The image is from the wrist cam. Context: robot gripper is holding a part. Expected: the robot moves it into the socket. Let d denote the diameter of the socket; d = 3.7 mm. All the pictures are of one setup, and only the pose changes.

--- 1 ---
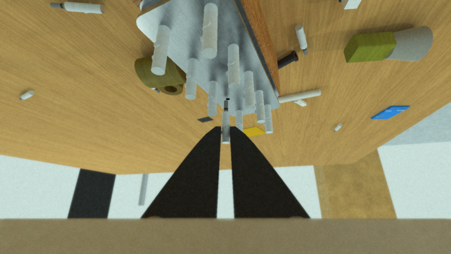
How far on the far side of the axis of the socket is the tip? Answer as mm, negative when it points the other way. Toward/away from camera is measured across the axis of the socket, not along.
-1.1
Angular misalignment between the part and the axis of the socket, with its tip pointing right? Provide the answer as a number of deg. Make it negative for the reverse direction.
0
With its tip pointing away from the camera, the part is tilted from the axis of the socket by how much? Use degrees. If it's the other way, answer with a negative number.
0
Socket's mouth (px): (227, 99)
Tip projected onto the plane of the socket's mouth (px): (225, 98)

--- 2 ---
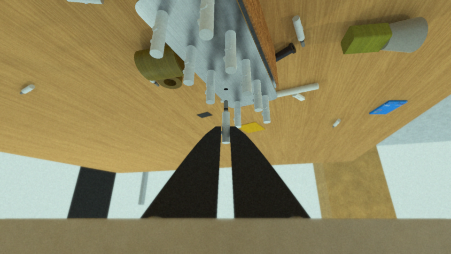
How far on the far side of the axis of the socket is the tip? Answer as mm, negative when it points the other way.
0.0
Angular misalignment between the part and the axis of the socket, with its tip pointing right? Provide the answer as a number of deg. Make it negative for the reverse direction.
0
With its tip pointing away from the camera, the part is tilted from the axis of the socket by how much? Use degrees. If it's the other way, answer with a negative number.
0
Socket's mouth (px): (225, 89)
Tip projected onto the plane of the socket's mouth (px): (225, 89)

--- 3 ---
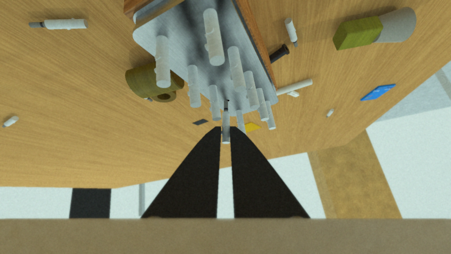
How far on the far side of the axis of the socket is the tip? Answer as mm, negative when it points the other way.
-0.4
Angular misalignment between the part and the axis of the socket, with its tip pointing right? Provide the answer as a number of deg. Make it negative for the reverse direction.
8
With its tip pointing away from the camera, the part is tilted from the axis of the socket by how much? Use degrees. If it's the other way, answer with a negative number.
1
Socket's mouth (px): (227, 100)
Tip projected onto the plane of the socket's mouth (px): (225, 100)

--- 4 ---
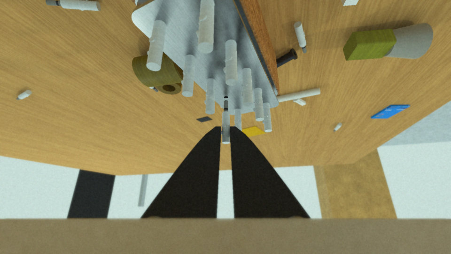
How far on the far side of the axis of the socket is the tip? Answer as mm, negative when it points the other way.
1.3
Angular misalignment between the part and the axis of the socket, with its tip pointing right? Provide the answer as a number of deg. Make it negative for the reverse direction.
0
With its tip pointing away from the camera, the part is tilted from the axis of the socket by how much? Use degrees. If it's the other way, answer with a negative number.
0
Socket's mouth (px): (226, 97)
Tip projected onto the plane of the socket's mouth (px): (225, 98)

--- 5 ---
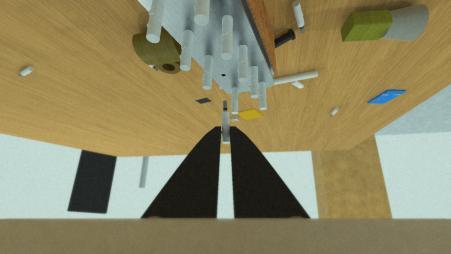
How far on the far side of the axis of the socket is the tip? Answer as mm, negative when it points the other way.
2.0
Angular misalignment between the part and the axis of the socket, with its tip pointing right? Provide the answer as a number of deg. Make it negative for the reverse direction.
-2
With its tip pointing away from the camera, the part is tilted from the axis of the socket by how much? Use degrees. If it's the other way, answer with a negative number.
5
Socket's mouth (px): (223, 75)
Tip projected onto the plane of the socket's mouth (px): (225, 76)

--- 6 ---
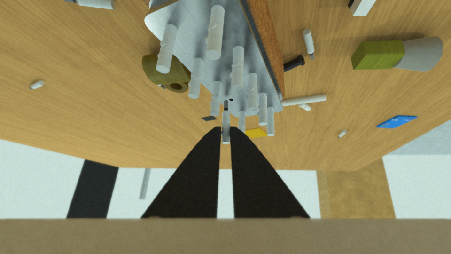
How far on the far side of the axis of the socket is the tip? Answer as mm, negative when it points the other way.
-2.2
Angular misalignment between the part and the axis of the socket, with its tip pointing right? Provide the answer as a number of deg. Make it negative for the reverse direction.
-4
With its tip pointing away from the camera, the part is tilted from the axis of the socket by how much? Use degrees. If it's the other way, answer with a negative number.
0
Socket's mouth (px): (231, 99)
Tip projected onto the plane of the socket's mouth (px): (226, 98)

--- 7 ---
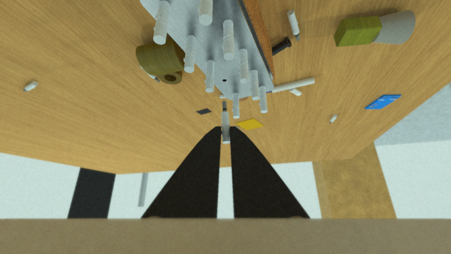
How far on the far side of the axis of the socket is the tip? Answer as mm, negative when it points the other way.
-2.0
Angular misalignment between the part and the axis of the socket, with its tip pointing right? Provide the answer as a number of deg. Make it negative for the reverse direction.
-2
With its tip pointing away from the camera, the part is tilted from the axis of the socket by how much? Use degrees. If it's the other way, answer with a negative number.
2
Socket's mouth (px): (224, 80)
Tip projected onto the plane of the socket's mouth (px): (224, 79)

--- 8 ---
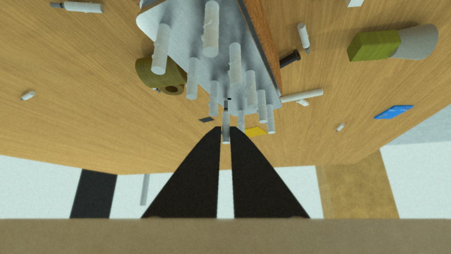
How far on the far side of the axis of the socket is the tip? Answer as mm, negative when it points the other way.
0.9
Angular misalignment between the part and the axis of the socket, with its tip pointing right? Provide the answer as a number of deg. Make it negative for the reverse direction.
0
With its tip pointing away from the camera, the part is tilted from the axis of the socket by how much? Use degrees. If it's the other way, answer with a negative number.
0
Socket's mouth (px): (229, 98)
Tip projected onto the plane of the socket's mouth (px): (225, 99)
